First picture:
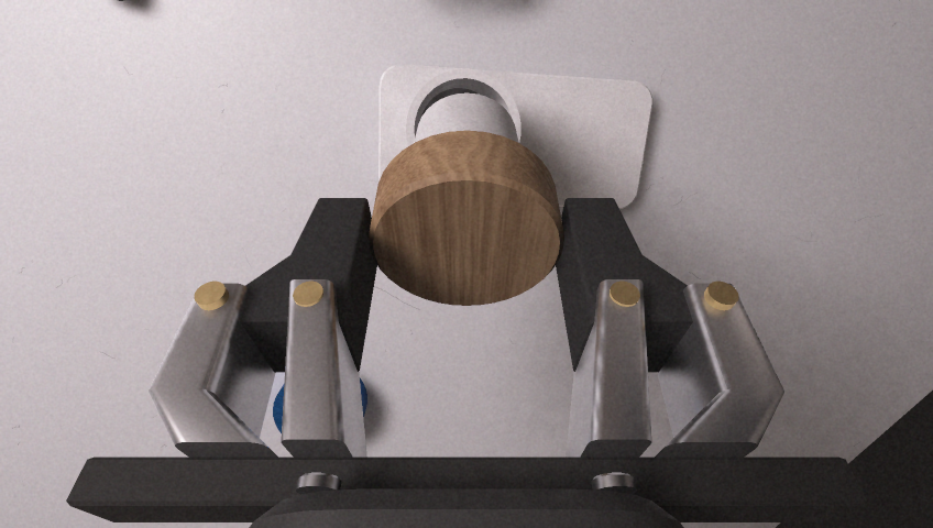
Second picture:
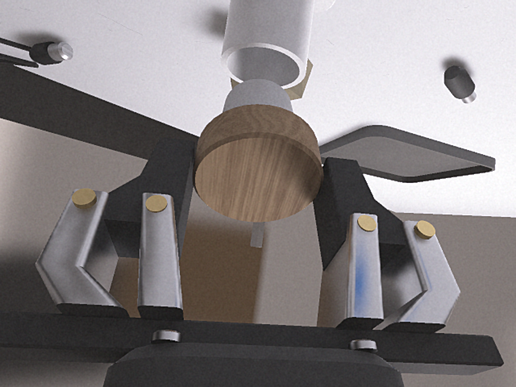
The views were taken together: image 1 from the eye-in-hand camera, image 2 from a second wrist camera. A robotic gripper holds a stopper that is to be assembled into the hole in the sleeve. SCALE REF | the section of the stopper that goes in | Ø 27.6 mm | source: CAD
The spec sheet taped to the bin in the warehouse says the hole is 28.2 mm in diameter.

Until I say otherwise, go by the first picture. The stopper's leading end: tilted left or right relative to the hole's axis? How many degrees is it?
3° right
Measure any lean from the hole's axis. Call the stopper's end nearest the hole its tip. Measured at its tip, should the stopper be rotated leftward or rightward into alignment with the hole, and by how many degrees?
Leftward, 3°
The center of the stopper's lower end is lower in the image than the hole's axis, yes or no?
Yes
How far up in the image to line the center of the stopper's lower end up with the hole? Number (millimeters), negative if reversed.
1.6
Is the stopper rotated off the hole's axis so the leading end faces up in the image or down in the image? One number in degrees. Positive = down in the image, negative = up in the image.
-33
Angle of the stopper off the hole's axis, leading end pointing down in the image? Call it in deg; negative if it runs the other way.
-33
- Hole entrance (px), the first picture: (463, 131)
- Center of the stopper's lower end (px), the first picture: (466, 139)
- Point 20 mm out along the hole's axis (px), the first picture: (467, 132)
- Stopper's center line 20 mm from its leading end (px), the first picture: (466, 191)
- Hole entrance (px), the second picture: (263, 69)
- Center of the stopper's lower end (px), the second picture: (257, 109)
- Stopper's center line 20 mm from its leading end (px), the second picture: (257, 145)
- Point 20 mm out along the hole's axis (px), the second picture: (255, 118)
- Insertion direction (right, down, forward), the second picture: [0.14, -0.98, 0.14]
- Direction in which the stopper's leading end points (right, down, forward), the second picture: [0.00, -0.76, 0.64]
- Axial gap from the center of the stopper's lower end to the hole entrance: 17.0 mm
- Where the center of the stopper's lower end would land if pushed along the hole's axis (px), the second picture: (264, 67)
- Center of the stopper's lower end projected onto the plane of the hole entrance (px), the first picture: (463, 137)
